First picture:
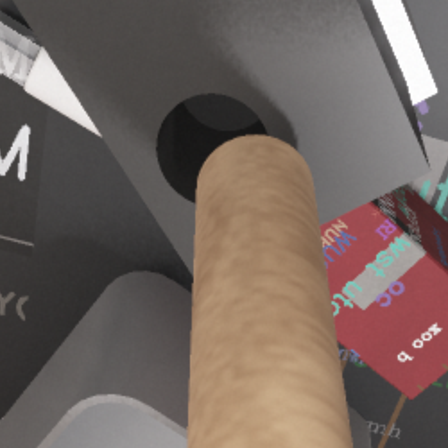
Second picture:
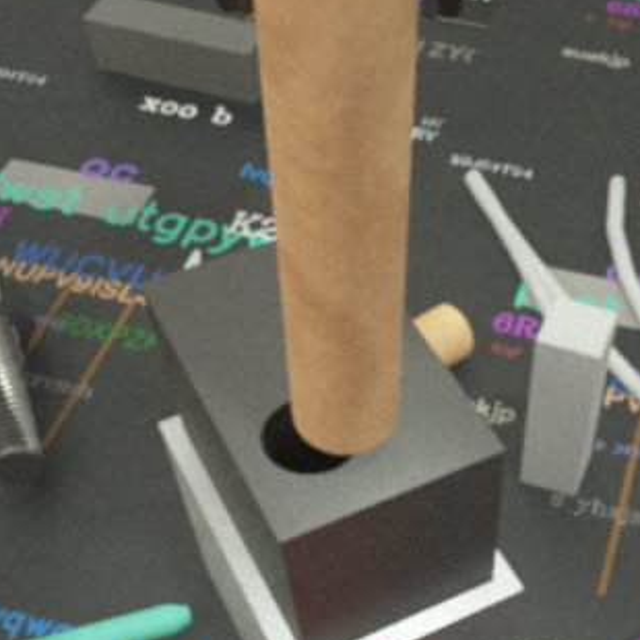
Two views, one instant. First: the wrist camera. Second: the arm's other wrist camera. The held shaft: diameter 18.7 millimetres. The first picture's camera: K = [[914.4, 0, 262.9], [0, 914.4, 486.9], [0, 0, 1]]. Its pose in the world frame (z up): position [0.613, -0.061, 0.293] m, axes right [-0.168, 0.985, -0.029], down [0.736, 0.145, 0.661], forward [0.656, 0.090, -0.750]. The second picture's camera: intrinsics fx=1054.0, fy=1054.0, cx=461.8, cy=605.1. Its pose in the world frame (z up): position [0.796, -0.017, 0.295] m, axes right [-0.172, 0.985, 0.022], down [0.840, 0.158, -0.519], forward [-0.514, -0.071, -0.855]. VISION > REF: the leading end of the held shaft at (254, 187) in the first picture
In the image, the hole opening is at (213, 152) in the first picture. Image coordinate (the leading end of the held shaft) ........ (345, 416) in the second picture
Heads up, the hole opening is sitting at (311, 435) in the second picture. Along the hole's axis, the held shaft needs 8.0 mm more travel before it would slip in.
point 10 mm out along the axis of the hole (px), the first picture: (209, 177)
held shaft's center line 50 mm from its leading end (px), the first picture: (265, 383)
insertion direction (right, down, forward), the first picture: [0.03, -0.66, 0.75]
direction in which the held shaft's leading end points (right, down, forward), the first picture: [-0.03, -0.71, 0.70]
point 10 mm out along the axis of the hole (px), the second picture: (305, 398)
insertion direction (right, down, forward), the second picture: [-0.02, 0.52, 0.85]
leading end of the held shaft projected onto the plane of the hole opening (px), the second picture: (349, 445)
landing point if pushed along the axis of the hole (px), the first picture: (256, 167)

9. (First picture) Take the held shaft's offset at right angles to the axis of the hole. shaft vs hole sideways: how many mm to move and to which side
7.4 mm, left

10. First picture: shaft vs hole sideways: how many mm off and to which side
7.4 mm, right

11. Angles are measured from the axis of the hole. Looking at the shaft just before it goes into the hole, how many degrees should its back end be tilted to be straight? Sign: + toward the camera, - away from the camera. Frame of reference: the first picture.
+3°

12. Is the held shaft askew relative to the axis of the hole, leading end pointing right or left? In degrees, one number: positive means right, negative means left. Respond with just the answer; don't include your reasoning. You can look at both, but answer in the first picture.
-4

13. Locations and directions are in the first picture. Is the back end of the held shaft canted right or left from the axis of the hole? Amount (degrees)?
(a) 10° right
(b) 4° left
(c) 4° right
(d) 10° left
c

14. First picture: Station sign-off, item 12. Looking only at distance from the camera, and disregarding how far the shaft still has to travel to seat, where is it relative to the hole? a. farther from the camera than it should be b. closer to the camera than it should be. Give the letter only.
a

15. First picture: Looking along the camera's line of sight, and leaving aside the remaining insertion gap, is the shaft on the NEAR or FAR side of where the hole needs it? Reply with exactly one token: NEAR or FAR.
FAR

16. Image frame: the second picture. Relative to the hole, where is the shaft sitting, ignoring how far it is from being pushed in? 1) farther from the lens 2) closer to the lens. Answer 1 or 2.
2

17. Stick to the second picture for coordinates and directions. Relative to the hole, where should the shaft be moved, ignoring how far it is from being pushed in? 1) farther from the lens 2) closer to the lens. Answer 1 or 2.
1
